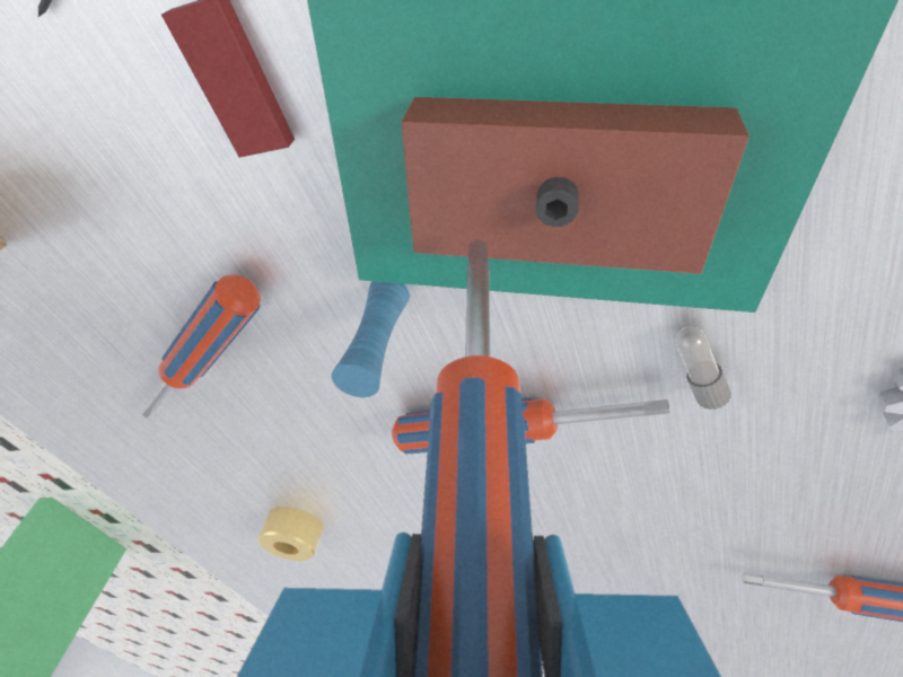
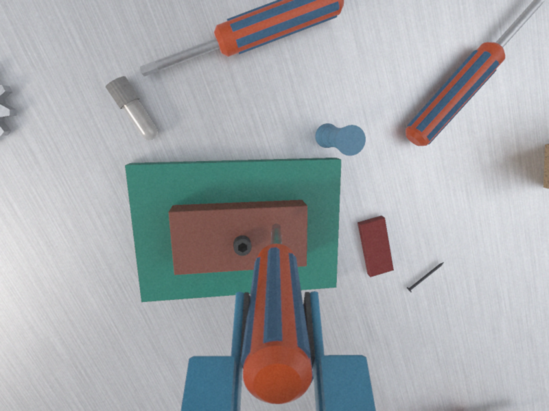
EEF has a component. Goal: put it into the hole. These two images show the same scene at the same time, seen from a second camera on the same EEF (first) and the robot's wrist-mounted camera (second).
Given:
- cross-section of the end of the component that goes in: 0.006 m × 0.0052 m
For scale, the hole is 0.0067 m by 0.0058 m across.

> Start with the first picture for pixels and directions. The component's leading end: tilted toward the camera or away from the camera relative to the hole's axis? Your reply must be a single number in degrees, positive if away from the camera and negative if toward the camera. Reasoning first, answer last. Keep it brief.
Leading end at [477, 247]
50 mm back along its center line: [478, 377]
If it were straight, that would be at [448, 375]
The difference has a component of 1.4 px toward the camera
At about 2.94 px/mm, that's 1.4 / 2.94 = 0.5 mm
Its rear end leans asin(0.5 / 50) = 1° that way, so its leading end points away from the camera
So: +1
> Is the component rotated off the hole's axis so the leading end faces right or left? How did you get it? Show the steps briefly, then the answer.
Leading end at [477, 247]
50 mm back along its center line: [478, 377]
If it were straight, that would be at [448, 375]
The difference has a component of 29.7 px right
At about 4.44 px/mm, that's 29.7 / 4.44 = 6.7 mm
Its rear end leans asin(6.7 / 50) = 8° that way, so its leading end points left
So: left
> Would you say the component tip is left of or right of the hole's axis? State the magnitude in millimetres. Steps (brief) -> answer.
Leading end at [477, 247], hole at [556, 209]
Gap along the axis ≈ 1.7 mm
Pushed straight in, it lands at [478, 243]
Its miss has a component of 71.7 px left
Scale that way ≈ 3.6 px/mm
Offset = 71.7 / 3.6 = 19.9 mm
So: left, 19.9 mm
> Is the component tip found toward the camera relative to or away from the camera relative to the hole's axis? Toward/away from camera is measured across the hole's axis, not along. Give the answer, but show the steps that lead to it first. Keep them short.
The first picture: leading end at [477, 247], hole at [556, 209]
The second picture: leading end at [276, 227], hole at [242, 247]
Let g be the gap along the axis, d the offset away from the first picture's camera, and s the offset to the right in the first picture
s ≈ -19.9 mm
In the first picture it looks 11.1 mm out along the axis: 0.52 g + 0.85 d + 0.1 s = 11.1
In the second picture it looks -9.7 mm out along the axis: 0.37 g - 0.92 d - 0.15 s = -9.7
Solving: g = 1.6 mm, d = 14.4 mm
So: away
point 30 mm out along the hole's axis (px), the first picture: [551, 278]
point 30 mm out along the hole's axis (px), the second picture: [245, 268]
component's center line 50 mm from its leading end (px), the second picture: [276, 260]
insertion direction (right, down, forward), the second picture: [-0.13, -0.25, 0.96]
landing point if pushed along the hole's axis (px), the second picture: [275, 226]
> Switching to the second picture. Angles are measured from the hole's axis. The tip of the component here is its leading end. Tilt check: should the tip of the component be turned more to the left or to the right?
left
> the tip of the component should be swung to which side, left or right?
left
